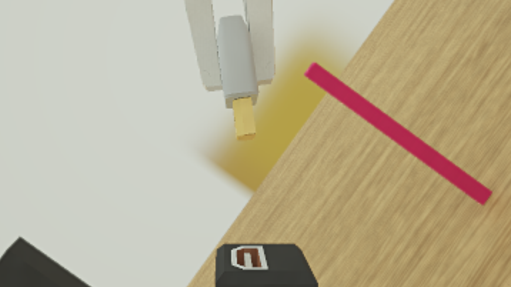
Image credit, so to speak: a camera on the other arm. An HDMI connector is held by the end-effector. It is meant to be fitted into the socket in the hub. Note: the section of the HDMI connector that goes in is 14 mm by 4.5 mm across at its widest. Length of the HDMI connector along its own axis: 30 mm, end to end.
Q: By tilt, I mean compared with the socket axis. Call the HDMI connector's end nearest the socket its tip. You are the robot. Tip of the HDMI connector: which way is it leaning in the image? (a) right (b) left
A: a
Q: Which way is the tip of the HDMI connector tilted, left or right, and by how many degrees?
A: Right, 7 degrees
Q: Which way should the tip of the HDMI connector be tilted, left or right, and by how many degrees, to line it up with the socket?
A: Left, 7 degrees
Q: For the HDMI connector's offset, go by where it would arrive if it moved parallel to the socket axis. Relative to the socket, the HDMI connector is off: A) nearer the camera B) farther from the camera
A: B
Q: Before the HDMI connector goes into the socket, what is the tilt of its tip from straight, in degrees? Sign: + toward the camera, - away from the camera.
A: +10°
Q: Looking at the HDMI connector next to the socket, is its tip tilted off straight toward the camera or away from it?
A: Its tip is tilted off toward the camera.
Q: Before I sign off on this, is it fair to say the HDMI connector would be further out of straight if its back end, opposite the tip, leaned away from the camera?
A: Yes
